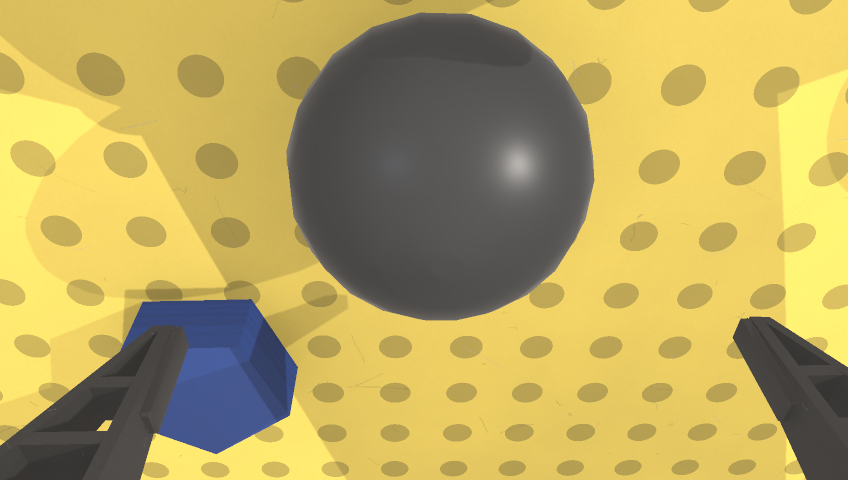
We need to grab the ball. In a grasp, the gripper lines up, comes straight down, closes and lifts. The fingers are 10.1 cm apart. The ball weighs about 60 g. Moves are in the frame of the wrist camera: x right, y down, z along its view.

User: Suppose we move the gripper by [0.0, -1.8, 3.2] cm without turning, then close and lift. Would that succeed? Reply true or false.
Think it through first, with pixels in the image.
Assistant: Open fingertips: [236, 238] and [668, 233]
Their height above the table: 1.5 cm
Way in: clear.
The fingers overlap it by 3.0 cm from their tips.
They only catch its edge, so the first finger pushes it aside.
Answer: false
